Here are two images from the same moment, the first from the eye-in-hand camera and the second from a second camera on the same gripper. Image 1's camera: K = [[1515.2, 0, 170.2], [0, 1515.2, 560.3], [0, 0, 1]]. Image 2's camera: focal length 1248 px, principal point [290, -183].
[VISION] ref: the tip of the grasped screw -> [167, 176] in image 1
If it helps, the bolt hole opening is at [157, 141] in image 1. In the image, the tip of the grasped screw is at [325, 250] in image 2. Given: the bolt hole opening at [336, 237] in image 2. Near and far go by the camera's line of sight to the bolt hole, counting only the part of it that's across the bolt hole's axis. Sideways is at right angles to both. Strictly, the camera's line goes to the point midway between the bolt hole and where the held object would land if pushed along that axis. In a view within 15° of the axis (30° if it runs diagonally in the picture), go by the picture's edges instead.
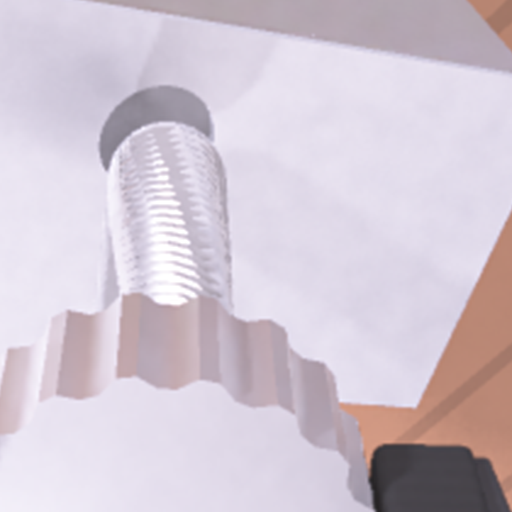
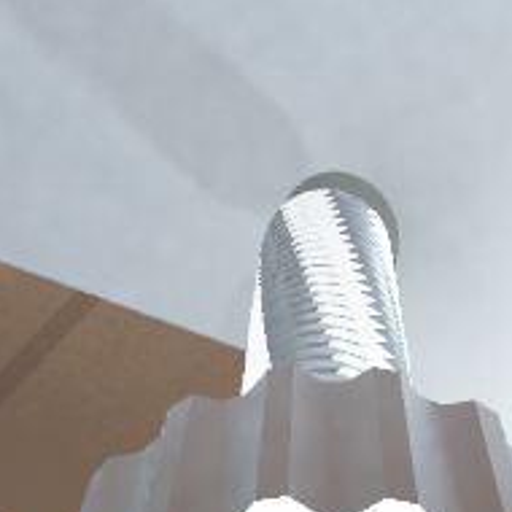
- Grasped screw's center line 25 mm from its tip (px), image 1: [165, 255]
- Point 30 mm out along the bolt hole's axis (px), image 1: [216, 262]
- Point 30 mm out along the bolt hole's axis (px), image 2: [266, 283]
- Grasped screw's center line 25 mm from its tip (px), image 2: [326, 335]
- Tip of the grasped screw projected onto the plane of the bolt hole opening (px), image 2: [343, 237]
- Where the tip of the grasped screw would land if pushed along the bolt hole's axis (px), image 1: [150, 141]
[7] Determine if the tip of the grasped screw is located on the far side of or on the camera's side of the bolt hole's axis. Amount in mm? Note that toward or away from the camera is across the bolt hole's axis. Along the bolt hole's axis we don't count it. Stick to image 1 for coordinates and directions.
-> Camera's side, 0.4 mm
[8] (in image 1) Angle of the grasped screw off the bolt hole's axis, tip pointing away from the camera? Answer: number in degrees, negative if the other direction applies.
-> 15
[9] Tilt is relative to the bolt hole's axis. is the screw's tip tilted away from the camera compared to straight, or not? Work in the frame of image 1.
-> yes
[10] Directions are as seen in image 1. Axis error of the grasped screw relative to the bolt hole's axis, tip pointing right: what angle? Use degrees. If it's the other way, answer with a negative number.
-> 10
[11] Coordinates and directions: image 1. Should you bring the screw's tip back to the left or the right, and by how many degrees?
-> The left, 10°
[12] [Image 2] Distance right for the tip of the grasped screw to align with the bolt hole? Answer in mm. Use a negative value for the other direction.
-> -1.0
